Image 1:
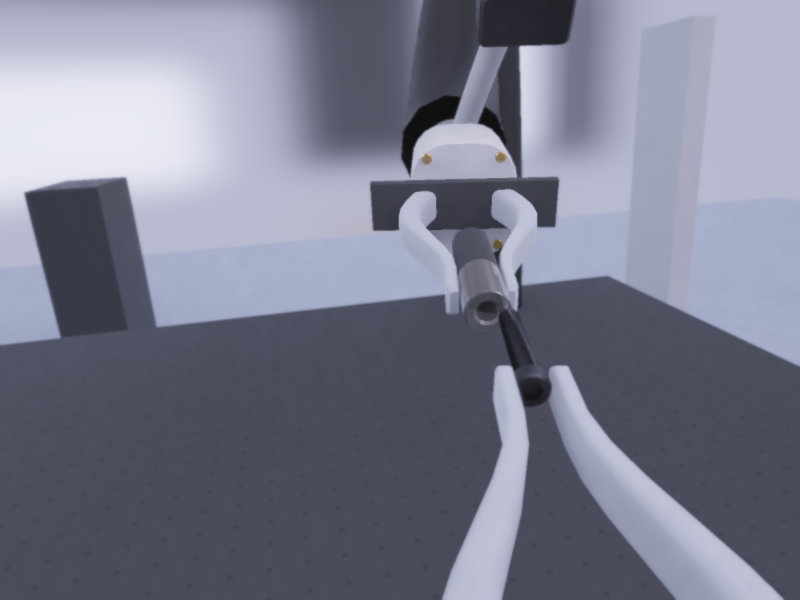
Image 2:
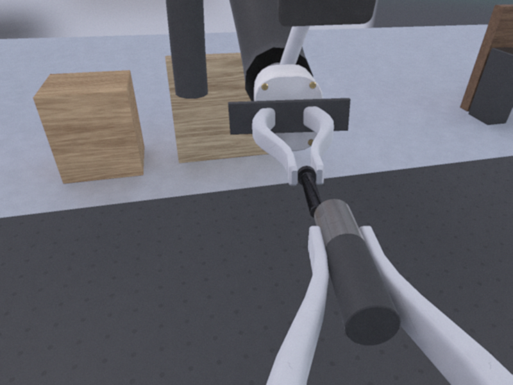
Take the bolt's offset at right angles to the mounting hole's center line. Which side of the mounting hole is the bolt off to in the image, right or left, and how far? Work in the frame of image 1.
Right, 5.2 mm
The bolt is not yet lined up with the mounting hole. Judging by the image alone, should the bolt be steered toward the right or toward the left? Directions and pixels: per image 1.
Toward the left
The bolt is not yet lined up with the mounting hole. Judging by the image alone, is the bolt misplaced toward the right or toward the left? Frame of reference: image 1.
Toward the right
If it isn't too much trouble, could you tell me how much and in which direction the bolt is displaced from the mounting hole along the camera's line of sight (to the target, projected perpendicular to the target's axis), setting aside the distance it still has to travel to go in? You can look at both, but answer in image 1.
1.8 mm away from the camera
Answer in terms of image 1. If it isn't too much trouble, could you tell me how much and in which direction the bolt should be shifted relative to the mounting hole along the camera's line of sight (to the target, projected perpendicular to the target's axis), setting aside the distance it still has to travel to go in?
1.8 mm toward the camera
